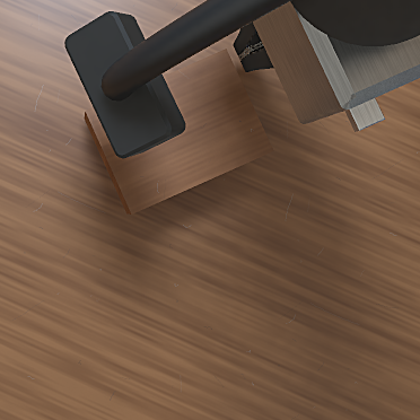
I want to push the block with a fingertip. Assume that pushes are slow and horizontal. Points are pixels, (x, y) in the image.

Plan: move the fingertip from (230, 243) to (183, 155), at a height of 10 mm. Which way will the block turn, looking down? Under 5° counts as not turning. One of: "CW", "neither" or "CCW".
neither
